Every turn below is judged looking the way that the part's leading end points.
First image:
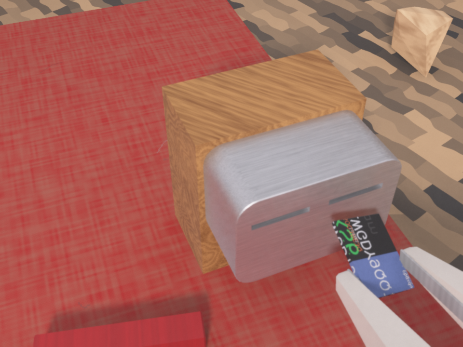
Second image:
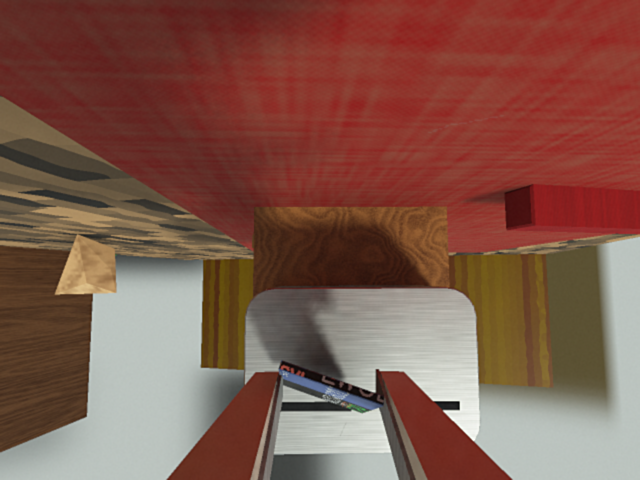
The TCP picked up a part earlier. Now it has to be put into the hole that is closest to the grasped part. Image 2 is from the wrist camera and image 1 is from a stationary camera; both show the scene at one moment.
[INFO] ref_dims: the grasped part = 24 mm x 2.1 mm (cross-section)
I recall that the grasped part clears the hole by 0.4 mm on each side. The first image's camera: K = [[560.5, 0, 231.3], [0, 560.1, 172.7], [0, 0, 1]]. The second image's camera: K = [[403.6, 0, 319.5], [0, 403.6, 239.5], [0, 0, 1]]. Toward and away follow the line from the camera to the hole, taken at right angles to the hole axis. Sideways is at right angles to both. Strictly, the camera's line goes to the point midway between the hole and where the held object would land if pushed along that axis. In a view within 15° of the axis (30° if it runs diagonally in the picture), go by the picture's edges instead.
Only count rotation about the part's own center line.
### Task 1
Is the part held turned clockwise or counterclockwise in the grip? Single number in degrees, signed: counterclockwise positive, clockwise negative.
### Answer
-19
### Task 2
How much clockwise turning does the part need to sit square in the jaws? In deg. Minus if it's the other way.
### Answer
-19
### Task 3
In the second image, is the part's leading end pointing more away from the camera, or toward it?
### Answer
away
